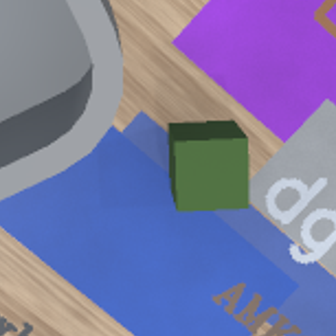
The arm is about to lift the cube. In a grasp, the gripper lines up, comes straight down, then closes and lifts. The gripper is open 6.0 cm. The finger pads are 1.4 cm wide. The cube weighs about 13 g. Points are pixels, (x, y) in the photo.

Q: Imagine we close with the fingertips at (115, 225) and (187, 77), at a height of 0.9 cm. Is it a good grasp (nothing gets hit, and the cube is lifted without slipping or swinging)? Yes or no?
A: No
